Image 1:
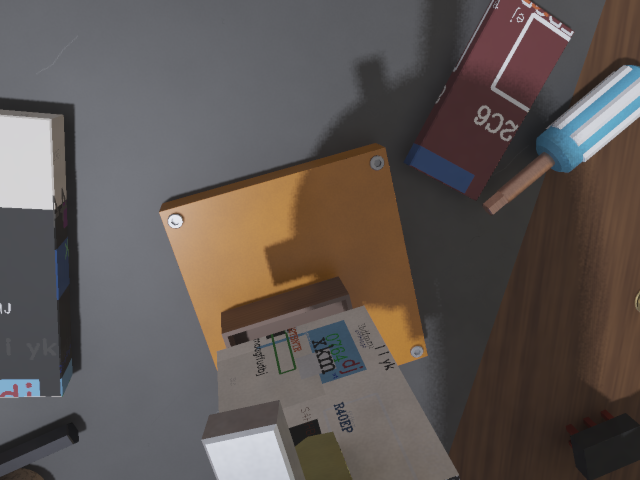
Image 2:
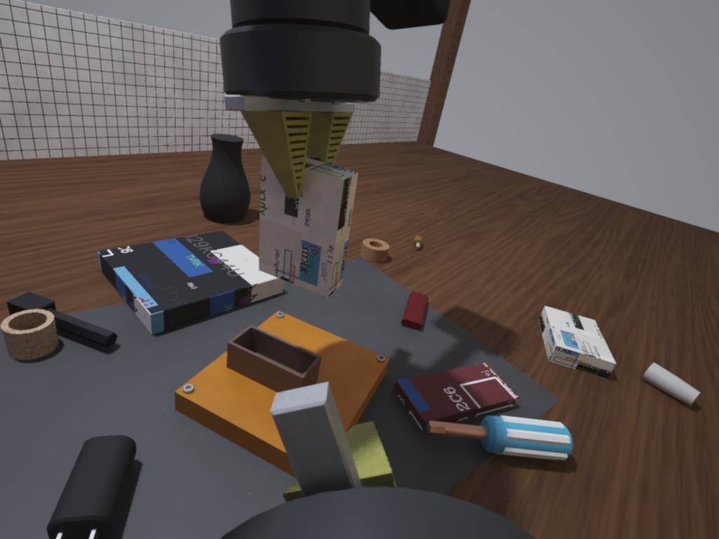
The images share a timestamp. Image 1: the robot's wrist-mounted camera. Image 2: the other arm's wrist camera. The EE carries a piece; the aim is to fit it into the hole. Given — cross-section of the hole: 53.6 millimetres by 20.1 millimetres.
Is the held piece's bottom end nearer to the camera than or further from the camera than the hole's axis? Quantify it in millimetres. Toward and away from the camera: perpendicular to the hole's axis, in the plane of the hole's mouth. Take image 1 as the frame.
21 mm nearer

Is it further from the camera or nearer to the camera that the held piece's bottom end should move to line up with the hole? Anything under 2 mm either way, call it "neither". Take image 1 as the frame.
Further

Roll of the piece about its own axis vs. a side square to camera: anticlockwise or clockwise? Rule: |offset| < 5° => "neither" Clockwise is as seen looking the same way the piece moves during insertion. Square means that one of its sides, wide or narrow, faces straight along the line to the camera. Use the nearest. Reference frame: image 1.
neither

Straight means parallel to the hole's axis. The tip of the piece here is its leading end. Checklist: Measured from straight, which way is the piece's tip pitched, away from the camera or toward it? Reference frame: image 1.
The tip is pitched 4° toward the camera.

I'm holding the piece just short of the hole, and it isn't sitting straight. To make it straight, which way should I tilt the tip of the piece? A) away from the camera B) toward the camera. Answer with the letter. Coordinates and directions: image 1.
A
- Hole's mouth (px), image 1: (293, 337)
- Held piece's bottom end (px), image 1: (297, 349)
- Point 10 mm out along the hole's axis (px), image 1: (296, 348)
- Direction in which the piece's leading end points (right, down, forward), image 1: [-0.20, -0.37, 0.91]
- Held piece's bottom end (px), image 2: (300, 277)
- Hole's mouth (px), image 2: (274, 349)
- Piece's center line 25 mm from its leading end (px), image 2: (303, 243)
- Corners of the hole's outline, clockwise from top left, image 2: (232, 341), (251, 327), (317, 357), (301, 374)
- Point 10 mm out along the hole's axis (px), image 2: (276, 337)
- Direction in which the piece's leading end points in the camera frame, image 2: [-0.15, 0.86, 0.49]
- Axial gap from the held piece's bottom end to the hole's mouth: 47 mm
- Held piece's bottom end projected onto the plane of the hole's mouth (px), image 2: (292, 334)
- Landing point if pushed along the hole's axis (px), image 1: (281, 295)

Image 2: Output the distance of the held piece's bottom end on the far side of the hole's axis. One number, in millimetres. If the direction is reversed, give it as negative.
18

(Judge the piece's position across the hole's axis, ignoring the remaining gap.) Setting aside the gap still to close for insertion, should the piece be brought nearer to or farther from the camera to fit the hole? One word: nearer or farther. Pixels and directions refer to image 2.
nearer
